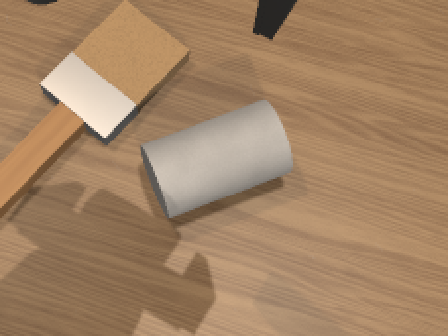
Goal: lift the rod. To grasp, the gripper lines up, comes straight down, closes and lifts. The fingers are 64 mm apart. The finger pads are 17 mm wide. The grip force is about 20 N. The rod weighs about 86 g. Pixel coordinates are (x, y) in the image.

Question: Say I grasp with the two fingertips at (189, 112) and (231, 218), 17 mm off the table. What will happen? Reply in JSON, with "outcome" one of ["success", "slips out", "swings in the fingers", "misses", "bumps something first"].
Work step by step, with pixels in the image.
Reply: Way in: clear.
The fingers overlap it by 25 mm from their tips.
Width at the pads: 41 mm
Once gripped, the pads press on it head-on.
Weight: about 86 g
Center of mass: (215, 159), 3 mm horizontally from the middle of where it's gripped
The pads can hold that.
Answer: {"outcome": "success"}
